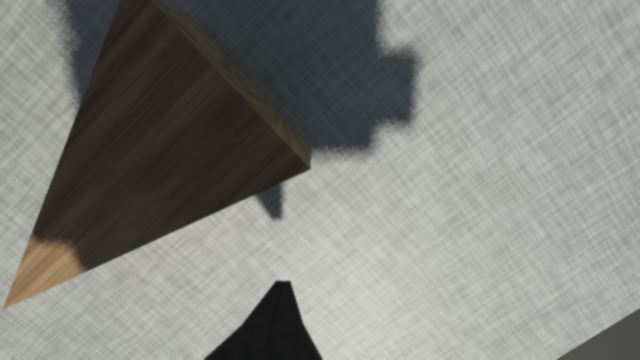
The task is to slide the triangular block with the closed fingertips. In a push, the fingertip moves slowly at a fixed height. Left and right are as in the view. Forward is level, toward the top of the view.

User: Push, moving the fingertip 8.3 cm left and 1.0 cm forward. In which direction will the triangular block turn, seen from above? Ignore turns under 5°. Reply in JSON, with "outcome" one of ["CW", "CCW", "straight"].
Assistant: {"outcome": "CW"}

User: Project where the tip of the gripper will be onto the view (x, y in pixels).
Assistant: [21, 279]

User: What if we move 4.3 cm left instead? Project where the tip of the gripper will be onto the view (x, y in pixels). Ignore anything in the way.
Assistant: [151, 304]

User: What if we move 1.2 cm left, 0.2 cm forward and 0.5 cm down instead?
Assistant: [251, 287]

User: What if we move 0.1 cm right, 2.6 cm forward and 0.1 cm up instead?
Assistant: [283, 230]

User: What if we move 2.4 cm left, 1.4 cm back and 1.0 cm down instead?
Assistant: [223, 317]
